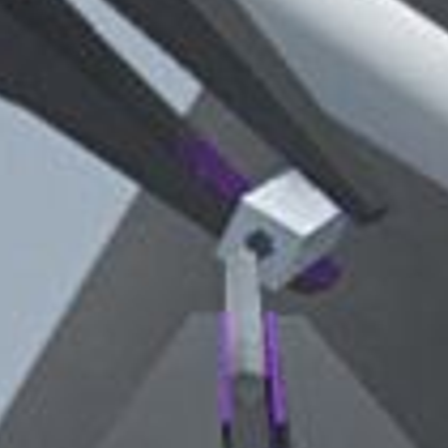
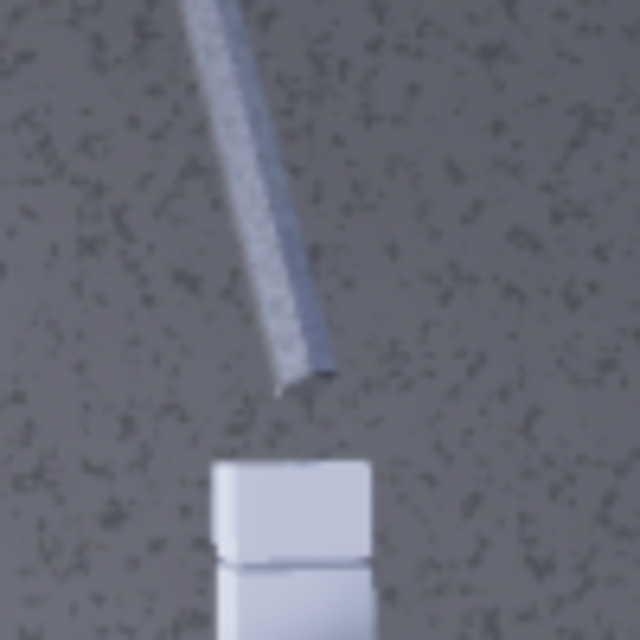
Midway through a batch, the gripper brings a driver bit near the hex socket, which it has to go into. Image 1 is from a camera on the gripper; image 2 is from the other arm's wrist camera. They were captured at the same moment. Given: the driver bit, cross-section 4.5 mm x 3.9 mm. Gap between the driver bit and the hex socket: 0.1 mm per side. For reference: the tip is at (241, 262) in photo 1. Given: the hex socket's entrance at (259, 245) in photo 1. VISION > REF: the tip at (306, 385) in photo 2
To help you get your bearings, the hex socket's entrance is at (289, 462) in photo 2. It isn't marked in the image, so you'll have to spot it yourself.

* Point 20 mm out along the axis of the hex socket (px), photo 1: (203, 283)
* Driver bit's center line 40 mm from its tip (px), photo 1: (246, 366)
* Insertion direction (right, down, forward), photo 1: [0.36, -0.31, 0.88]
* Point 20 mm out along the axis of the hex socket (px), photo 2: (280, 169)
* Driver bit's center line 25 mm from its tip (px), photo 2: (225, 68)
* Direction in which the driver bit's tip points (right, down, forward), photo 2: [0.22, 0.96, -0.19]
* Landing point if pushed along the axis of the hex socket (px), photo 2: (309, 462)
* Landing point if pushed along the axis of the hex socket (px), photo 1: (254, 253)
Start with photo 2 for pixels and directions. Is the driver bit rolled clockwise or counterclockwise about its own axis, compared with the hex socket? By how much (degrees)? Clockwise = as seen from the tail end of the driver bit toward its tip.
Can't tell exactly from this view: probably between 3° clockwise and 27° counterclockwise. I'd look again from closer, or from another side.
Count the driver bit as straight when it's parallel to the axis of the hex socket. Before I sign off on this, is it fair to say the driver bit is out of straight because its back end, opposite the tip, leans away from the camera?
Yes
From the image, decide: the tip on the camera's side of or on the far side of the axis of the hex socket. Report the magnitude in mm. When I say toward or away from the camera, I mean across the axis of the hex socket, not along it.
Far side, 0.1 mm
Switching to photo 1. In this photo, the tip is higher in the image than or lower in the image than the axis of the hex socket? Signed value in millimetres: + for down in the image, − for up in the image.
1.2
